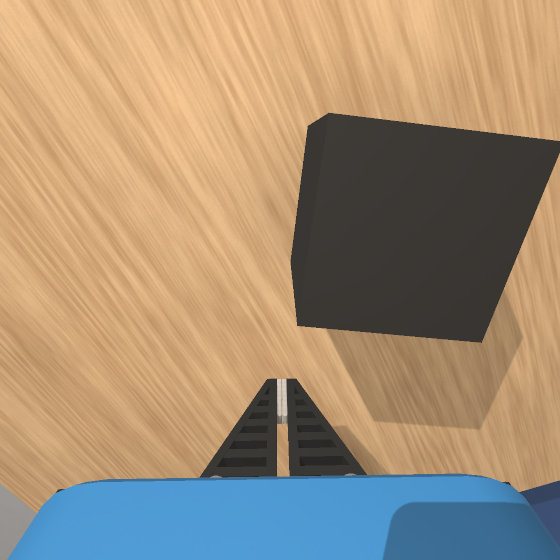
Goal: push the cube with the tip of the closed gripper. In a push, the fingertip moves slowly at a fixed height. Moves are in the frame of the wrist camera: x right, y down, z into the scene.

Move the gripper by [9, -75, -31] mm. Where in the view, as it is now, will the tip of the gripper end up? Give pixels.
[308, 194]

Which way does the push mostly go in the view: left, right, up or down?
up

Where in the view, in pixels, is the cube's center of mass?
[383, 220]

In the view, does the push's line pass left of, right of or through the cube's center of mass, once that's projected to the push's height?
Left of it

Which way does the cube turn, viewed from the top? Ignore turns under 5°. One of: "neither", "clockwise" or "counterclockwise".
clockwise

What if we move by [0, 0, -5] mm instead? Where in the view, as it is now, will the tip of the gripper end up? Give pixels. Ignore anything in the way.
[281, 386]

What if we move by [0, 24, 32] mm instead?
[281, 408]
